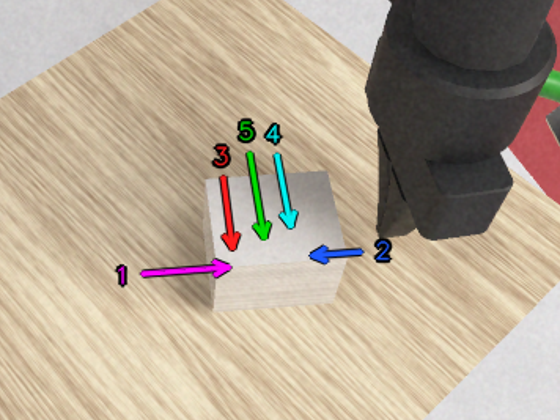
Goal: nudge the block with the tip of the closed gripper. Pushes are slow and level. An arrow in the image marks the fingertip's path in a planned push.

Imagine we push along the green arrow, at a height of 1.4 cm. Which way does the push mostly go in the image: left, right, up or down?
down

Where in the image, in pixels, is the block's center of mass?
(269, 242)

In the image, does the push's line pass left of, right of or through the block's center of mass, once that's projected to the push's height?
Through it

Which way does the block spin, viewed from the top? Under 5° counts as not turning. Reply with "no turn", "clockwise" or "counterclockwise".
no turn
